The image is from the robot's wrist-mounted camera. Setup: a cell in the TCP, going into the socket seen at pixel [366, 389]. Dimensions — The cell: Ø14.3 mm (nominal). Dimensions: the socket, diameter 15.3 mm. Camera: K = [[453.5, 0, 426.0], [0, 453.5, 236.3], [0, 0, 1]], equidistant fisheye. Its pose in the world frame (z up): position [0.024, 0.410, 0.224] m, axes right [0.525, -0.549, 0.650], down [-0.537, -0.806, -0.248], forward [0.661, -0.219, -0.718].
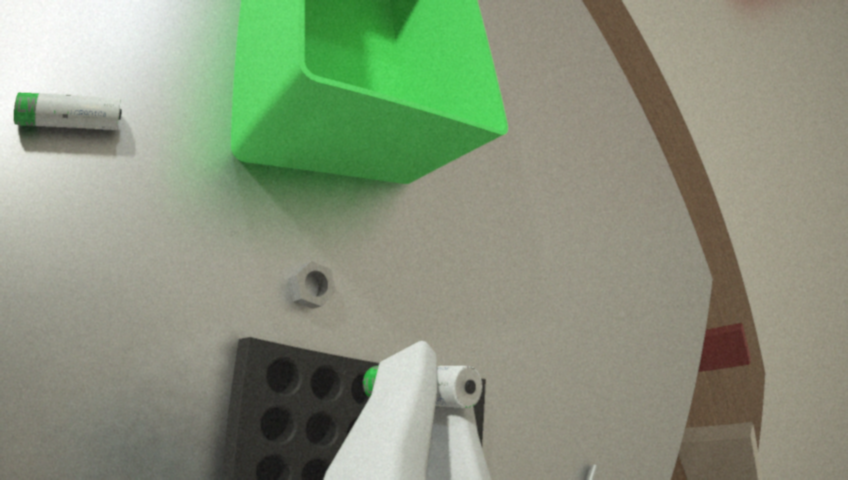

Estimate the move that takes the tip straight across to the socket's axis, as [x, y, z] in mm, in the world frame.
[6.2, -10.8, 0.0]
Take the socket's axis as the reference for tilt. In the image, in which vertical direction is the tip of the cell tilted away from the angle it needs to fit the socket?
Up
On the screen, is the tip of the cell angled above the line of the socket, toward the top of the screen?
Yes
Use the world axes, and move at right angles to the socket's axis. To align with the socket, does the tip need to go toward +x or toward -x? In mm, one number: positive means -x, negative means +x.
-6.2
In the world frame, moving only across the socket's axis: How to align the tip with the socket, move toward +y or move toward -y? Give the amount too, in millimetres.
-y, 10.8 mm
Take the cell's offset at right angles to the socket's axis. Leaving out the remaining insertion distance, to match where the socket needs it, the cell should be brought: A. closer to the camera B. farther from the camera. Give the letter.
B
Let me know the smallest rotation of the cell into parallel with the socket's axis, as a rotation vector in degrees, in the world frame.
[-3, -1, 0]
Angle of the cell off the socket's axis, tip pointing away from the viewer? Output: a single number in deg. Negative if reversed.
-3
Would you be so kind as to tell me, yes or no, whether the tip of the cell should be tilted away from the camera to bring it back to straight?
Yes
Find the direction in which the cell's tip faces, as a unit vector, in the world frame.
[-0.01, 0.06, -1.00]
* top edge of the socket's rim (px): (366, 373)
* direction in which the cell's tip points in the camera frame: [-0.69, 0.21, 0.70]
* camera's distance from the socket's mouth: 21.8 cm
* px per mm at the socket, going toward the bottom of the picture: 2.1
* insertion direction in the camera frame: [-0.65, 0.25, 0.72]
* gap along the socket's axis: 26.6 mm
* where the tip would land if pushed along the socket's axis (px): (344, 382)
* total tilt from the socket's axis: 3 degrees
